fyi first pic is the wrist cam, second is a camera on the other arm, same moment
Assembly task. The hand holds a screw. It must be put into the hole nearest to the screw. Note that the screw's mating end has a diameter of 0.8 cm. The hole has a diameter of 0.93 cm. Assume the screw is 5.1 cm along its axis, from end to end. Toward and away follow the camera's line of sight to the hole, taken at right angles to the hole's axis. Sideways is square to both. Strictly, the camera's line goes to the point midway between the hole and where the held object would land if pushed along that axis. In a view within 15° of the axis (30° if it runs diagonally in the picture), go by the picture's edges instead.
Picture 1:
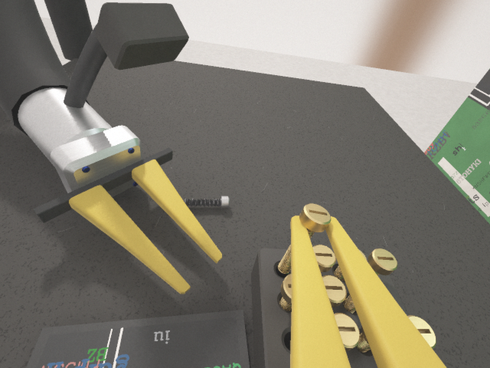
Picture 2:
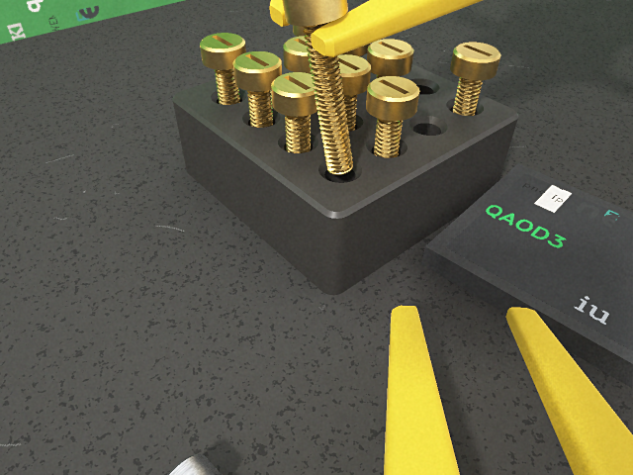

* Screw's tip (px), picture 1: (283, 268)
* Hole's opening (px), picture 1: (283, 269)
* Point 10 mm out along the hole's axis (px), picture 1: (287, 261)
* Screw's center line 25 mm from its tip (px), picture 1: (298, 244)
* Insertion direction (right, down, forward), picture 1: [-0.13, 0.73, 0.67]
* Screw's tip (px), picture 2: (340, 168)
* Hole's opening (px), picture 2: (340, 169)
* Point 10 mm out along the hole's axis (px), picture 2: (341, 140)
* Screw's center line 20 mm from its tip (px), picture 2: (330, 106)
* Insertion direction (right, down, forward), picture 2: [-0.01, 0.73, 0.68]
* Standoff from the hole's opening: 0.8 mm
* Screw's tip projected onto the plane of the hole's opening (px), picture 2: (340, 170)
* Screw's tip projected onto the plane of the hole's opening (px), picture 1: (283, 269)

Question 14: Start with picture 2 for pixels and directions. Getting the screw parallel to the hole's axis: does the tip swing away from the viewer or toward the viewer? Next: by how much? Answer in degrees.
Away, 1°

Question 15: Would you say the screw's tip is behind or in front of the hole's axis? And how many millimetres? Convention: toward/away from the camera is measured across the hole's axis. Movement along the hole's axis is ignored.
In front, 0.2 mm

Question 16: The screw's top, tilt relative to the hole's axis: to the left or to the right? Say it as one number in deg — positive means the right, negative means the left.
-10

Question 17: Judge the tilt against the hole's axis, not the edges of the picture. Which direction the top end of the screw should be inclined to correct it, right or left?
It should be inclined to the right.

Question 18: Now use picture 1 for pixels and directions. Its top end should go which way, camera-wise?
Toward the camera.
